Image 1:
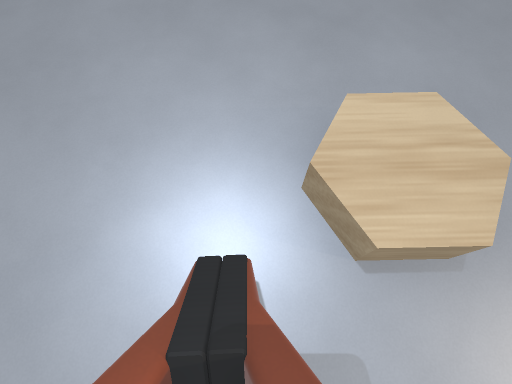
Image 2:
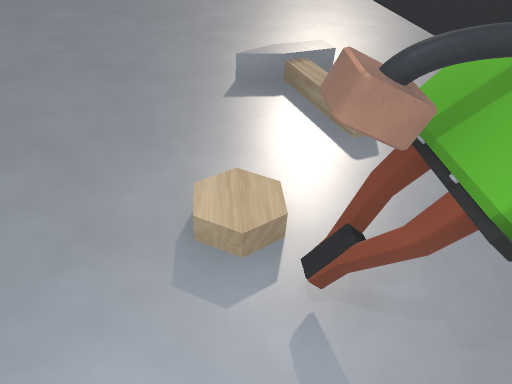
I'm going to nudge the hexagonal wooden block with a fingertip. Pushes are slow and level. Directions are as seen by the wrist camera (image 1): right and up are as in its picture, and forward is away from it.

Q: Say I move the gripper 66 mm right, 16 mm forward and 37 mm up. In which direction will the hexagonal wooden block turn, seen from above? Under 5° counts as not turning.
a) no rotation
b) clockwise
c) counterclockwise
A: a
